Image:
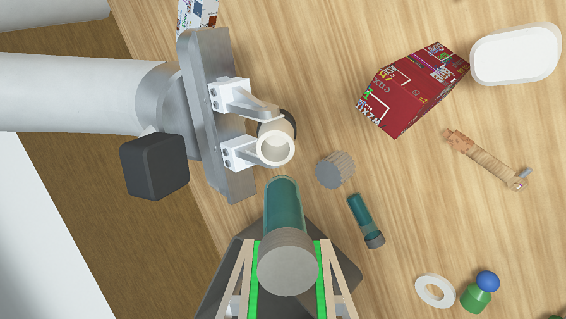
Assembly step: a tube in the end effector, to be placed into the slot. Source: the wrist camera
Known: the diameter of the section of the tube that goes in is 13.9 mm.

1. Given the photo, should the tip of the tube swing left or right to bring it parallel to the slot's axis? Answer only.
right
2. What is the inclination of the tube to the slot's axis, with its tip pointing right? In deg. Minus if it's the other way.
-3
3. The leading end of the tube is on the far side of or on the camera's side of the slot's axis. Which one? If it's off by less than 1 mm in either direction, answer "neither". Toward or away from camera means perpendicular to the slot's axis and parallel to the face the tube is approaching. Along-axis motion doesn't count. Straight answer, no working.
camera's side
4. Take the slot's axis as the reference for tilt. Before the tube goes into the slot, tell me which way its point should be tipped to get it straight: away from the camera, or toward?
Toward
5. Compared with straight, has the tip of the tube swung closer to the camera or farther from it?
farther
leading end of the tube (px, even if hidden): (281, 189)
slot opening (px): (275, 148)
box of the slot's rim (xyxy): [260, 135, 289, 162]
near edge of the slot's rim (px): (276, 135)
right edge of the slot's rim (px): (289, 149)
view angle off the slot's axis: 23°
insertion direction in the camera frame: [0.00, -0.42, 0.91]
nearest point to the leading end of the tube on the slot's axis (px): (271, 193)
